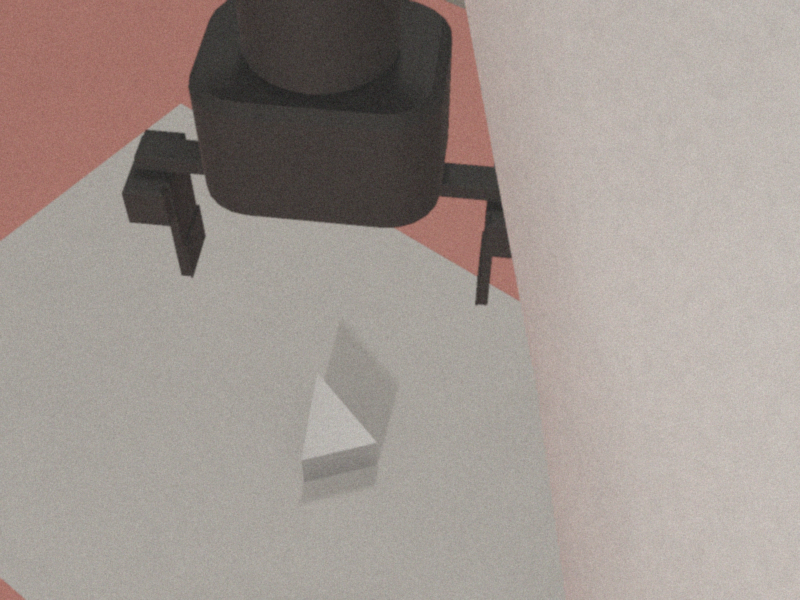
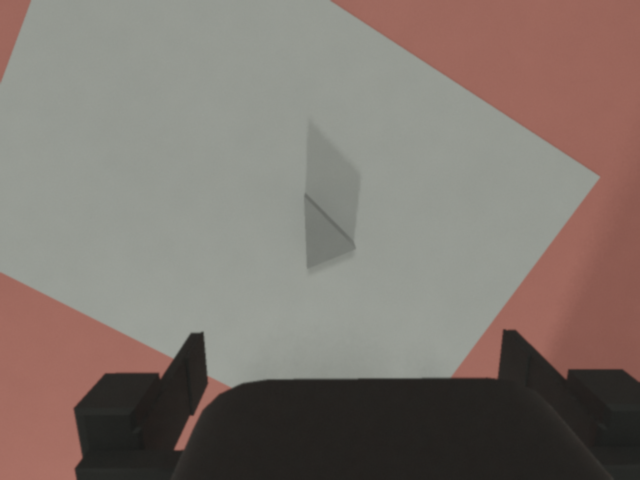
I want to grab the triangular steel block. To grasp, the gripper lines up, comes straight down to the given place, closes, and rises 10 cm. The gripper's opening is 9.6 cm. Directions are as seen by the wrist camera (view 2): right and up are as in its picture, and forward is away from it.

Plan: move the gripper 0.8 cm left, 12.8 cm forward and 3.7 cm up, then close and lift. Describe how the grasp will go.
It's held firmly, and lifts cleanly.
